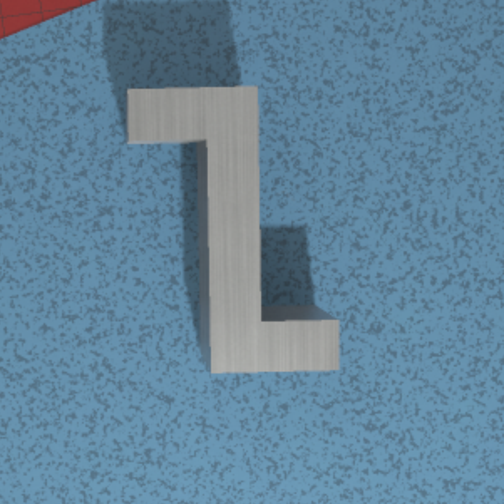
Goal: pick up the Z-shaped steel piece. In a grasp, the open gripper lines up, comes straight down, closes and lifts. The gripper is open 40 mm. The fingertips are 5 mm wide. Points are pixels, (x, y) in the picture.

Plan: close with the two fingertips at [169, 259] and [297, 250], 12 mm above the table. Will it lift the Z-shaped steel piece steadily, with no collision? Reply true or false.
true
